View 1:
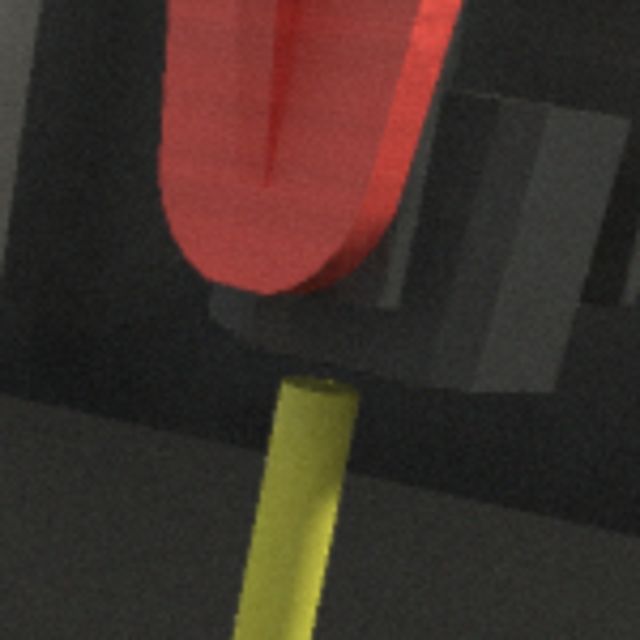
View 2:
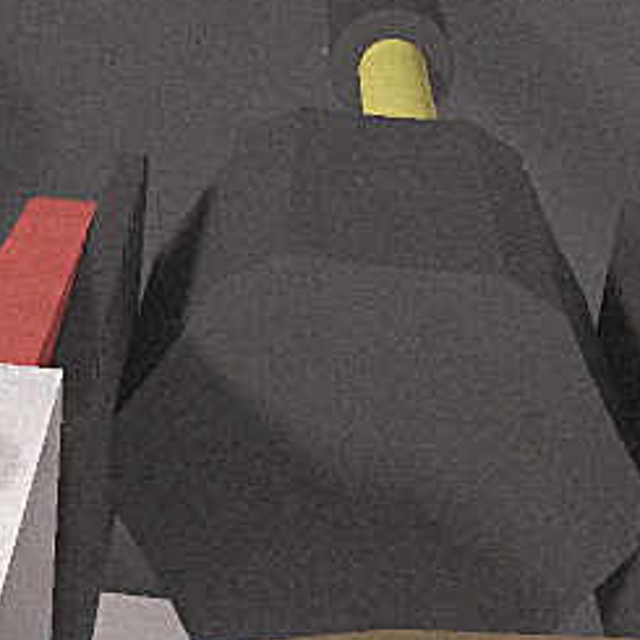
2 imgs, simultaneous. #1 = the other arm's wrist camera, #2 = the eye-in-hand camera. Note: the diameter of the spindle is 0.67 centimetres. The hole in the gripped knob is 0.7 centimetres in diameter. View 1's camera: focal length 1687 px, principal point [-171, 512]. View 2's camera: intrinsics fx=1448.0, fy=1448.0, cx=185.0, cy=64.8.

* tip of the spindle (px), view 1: [321, 386]
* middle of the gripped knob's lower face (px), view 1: [375, 351]
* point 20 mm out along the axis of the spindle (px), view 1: [366, 155]
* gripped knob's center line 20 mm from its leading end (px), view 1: [435, 122]
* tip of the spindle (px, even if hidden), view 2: [428, 294]
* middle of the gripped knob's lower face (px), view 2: [364, 295]
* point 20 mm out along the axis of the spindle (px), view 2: [455, 463]
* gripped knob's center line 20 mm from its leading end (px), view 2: [367, 459]
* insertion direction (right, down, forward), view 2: [0.08, -0.36, 0.93]
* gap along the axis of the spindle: 3.3 mm
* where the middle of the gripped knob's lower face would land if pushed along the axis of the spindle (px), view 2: [363, 272]
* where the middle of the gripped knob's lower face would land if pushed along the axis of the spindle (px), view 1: [368, 387]
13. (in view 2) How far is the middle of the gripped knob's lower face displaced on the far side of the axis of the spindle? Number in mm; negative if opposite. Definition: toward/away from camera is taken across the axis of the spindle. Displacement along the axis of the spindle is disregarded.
-2.3
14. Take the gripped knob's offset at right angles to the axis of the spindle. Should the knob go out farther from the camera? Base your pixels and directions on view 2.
Yes
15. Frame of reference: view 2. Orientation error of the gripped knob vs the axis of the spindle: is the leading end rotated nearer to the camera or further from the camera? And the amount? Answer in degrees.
further, 2 degrees
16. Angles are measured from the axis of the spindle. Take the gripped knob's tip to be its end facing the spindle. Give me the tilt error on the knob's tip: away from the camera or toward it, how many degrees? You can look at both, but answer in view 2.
Away from the camera, 2°
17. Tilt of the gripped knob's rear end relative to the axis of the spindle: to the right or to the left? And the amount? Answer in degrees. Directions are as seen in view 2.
left, 1 degree
